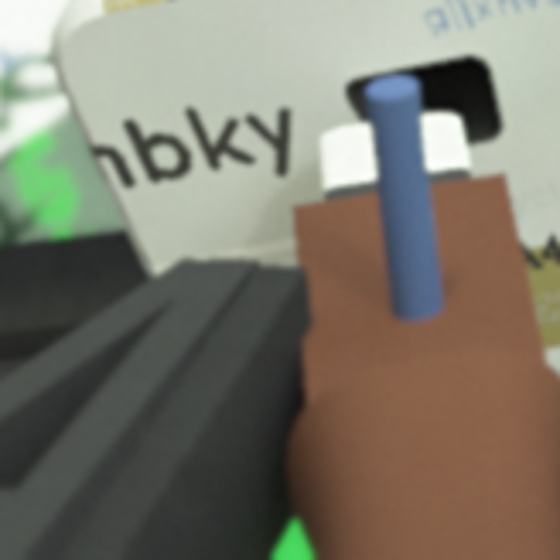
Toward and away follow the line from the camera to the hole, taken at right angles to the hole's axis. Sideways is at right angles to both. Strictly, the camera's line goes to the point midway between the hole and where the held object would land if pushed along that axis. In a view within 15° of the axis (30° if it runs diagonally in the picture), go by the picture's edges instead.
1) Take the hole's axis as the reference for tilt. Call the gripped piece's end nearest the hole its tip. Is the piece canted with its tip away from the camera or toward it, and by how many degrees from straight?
Tip away from the camera, 14°

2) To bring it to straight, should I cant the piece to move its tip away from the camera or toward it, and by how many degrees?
Tip toward the camera, 14°

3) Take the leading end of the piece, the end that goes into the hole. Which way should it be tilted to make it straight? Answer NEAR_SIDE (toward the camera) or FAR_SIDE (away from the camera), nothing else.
NEAR_SIDE

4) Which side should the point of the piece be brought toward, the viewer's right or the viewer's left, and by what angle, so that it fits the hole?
The viewer's right, 14°

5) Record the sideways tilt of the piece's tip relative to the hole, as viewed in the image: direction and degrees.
Left, 14°

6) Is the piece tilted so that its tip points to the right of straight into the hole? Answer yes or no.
no

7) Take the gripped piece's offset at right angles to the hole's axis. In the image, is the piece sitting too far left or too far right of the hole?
Left

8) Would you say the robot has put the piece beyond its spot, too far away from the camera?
Yes

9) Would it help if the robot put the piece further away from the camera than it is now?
No

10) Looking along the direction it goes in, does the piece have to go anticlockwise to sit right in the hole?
Yes

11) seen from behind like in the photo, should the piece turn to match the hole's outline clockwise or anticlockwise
anticlockwise

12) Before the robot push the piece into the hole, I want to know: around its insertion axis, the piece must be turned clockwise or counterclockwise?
Counterclockwise
